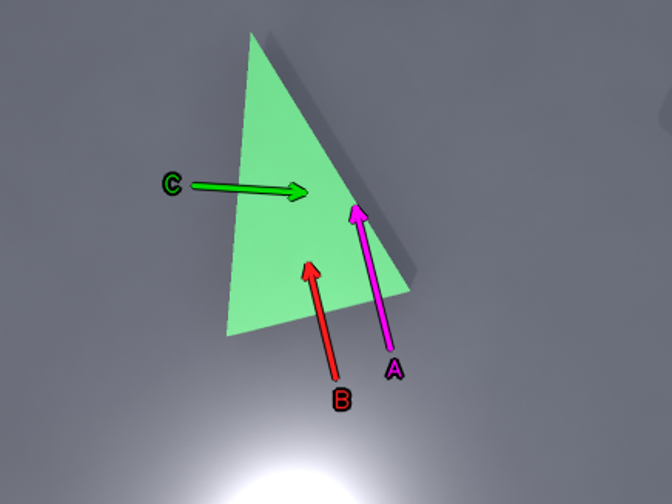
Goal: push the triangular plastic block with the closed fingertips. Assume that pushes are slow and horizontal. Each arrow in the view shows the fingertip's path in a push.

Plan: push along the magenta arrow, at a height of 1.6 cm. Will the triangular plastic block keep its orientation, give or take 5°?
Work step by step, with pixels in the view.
The push goes from (390, 348) to (355, 207).
In the view, it goes mostly up.
The center of mass is at (299, 221).
The push's line passes right of the center of mass.
Pushing up, right of the center of mass, turns it counterclockwise.
Answer: No.
